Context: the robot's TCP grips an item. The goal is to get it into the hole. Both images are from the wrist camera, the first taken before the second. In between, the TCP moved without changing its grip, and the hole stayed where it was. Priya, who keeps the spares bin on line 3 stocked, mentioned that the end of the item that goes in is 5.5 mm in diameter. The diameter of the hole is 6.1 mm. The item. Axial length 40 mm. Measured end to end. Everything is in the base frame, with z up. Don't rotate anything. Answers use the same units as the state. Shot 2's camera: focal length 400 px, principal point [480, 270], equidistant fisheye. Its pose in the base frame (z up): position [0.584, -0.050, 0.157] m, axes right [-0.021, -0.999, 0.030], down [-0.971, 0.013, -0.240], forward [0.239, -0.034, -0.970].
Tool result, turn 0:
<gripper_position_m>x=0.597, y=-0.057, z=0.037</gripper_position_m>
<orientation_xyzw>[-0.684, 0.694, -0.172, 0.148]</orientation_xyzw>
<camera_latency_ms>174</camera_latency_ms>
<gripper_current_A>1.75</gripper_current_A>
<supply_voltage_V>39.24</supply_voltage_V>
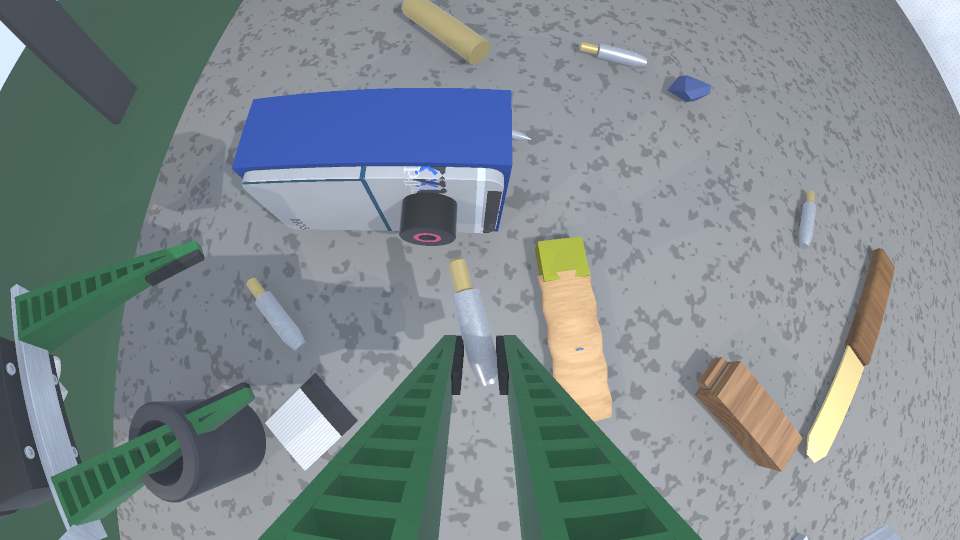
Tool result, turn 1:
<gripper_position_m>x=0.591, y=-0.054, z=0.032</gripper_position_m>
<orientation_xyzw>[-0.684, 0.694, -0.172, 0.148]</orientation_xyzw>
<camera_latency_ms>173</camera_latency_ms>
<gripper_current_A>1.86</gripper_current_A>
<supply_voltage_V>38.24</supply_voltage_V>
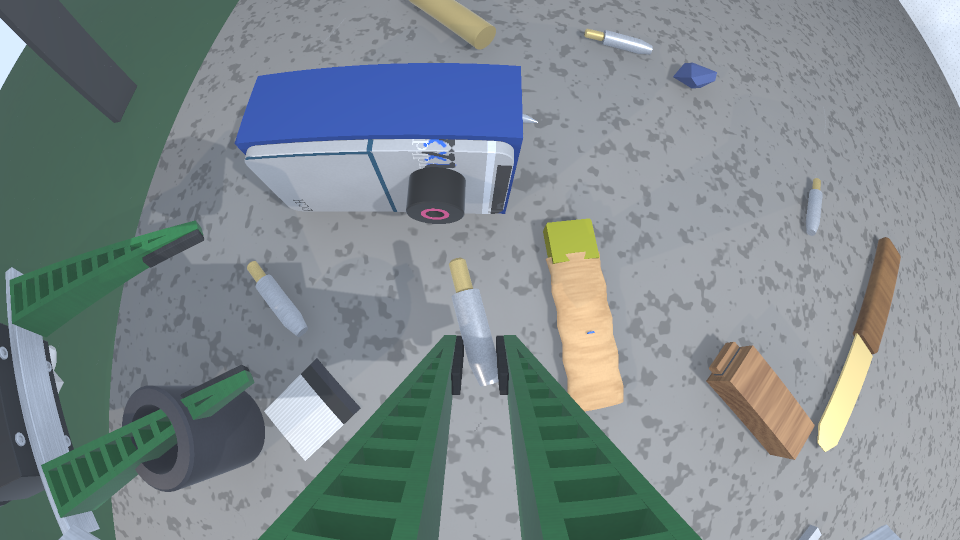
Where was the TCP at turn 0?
x=0.597, y=-0.057, z=0.037
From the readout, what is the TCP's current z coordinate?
0.032
